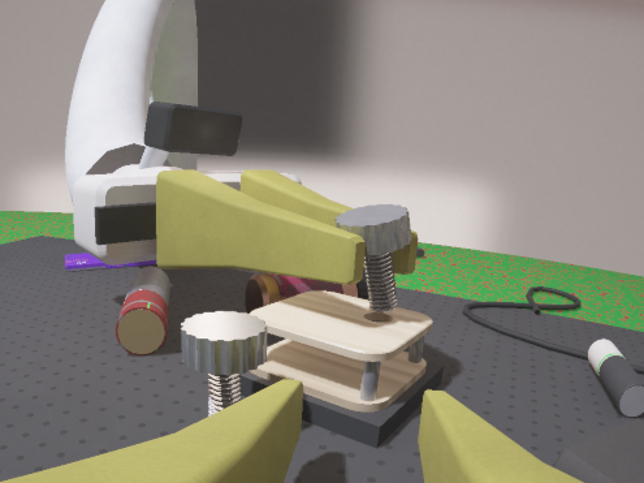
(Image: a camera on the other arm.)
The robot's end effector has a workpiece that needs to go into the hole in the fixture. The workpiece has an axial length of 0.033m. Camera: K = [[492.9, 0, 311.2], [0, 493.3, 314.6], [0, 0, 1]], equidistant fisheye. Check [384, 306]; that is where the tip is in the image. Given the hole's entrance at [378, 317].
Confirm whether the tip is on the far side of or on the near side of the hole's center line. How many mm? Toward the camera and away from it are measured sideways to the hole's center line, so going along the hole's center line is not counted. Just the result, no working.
2.3 mm to the far side
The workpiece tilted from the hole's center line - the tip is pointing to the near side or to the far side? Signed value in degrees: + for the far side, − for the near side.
10.5
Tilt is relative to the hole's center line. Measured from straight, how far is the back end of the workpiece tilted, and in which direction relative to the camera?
10.5°, toward the camera
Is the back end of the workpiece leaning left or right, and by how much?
Left, 11.8°
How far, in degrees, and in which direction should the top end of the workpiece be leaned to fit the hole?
11.8° to the right
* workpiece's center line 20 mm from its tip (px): [377, 253]
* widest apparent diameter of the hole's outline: 30 px
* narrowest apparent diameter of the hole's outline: 9 px
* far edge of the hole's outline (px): [379, 312]
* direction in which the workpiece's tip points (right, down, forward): [0.18, 0.88, 0.44]
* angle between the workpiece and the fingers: 87.4 deg
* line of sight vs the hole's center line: 71.9 deg
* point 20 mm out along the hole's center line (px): [384, 260]
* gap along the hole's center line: 3.4 mm
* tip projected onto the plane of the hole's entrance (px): [383, 315]
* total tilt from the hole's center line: 15.7 deg
